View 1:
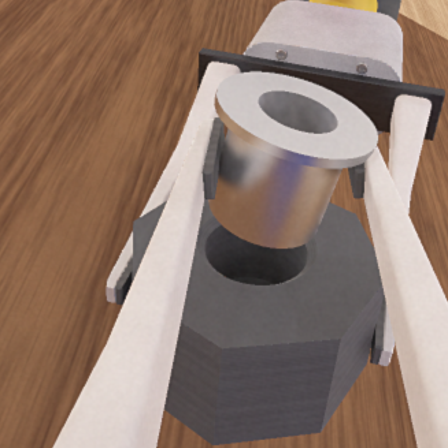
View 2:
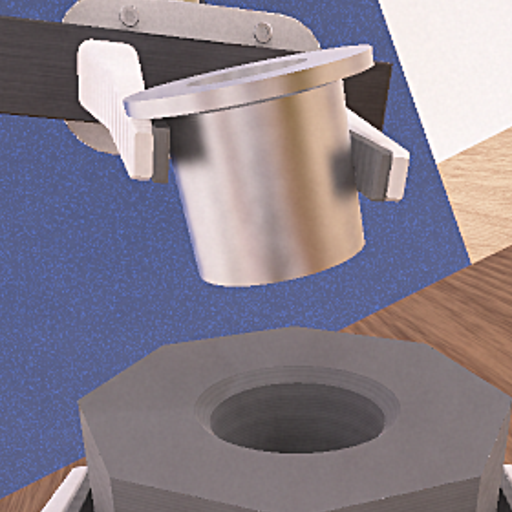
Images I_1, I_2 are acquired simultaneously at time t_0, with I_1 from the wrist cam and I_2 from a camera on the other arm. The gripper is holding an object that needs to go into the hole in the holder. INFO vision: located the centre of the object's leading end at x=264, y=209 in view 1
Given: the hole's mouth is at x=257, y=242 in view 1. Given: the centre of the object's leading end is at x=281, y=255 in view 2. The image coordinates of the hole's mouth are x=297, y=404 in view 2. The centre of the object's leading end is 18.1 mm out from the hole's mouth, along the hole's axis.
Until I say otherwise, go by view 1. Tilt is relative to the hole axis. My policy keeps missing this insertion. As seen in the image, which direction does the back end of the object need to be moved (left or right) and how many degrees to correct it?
Left, 10 degrees

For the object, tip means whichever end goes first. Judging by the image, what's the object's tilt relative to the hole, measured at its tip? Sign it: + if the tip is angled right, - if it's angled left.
-10°

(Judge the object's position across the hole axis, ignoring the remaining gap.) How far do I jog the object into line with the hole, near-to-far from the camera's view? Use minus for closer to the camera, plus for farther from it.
+11.5 mm

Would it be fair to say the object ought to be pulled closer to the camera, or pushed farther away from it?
pushed
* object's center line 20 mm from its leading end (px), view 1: x=292, y=128
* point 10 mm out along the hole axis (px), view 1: x=261, y=208
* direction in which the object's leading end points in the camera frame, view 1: [-0.28, 0.86, 0.43]
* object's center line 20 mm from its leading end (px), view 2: x=252, y=105
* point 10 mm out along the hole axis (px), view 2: x=297, y=337
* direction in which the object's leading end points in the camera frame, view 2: [0.19, 0.85, 0.49]
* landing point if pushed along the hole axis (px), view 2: x=282, y=373
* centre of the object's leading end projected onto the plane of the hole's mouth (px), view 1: x=256, y=275
